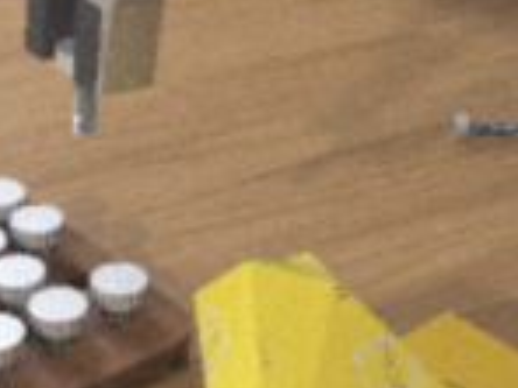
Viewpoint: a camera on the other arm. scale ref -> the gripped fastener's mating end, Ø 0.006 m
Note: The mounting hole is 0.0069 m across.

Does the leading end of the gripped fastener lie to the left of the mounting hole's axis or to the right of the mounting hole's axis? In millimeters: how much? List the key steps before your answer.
Tip at (84, 132), mounting hole at (77, 280)
Gap along the axis ≈ 43.0 mm
Pushed straight in, it lands at (87, 276)
Its miss has a component of 10.1 px to the right
Scale that way ≈ 3.76 px/mm
Offset = 10.1 / 3.76 = 2.7 mm
Final answer: 2.7 mm right

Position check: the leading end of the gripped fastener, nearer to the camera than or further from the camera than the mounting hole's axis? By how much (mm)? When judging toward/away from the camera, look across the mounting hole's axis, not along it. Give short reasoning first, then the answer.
Tip at (84, 132), mounting hole at (77, 280)
Gap along the axis ≈ 43.0 mm
Pushed straight in, it lands at (87, 276)
Its miss has a component of 3.7 px further from the camera
Scale that way ≈ 2.08 px/mm
Offset = 3.7 / 2.08 = 1.8 mm
Final answer: 1.8 mm further
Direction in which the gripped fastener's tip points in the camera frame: [-0.03, 0.88, 0.48]
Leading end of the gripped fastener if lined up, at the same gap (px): (73, 135)
